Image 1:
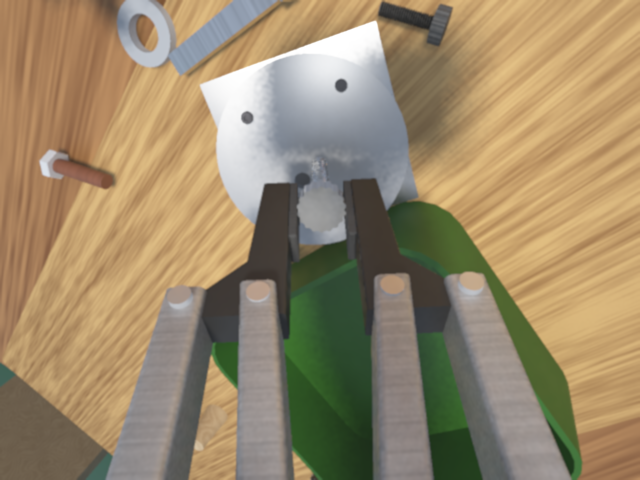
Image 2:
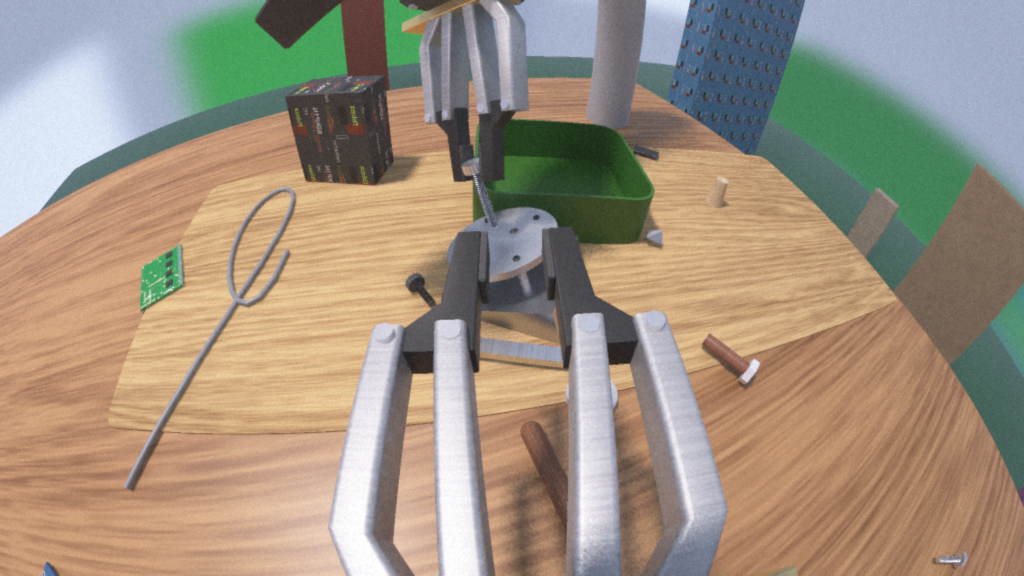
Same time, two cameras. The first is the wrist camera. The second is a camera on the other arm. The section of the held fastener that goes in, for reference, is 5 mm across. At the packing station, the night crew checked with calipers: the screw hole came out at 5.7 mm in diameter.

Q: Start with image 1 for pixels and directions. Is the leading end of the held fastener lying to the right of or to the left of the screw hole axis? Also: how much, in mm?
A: 6.1 mm right
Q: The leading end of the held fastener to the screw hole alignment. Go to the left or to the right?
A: left
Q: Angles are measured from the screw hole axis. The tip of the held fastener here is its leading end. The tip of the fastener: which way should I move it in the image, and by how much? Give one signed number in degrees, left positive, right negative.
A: -2°
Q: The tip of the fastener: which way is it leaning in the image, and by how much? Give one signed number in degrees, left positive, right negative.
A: 2°
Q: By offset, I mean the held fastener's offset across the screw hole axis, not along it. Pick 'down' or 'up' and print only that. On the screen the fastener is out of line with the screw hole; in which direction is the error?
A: up
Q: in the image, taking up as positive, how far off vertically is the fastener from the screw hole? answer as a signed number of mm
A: +7.8 mm
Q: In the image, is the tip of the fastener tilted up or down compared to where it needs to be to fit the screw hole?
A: up
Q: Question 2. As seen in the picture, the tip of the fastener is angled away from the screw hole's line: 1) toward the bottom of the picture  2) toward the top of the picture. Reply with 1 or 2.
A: 2
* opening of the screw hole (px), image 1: (302, 180)
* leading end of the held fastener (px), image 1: (319, 163)
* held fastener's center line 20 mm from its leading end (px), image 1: (320, 183)
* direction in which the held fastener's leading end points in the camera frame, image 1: [-0.02, -0.44, 0.90]
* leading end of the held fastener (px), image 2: (494, 226)
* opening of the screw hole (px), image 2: (513, 230)
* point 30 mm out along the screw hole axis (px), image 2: (498, 185)
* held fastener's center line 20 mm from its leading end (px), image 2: (483, 195)
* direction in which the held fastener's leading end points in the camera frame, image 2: [0.26, 0.78, 0.57]
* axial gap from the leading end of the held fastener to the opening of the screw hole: 7.6 mm
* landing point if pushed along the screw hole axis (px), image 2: (498, 237)
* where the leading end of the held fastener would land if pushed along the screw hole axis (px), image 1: (319, 158)
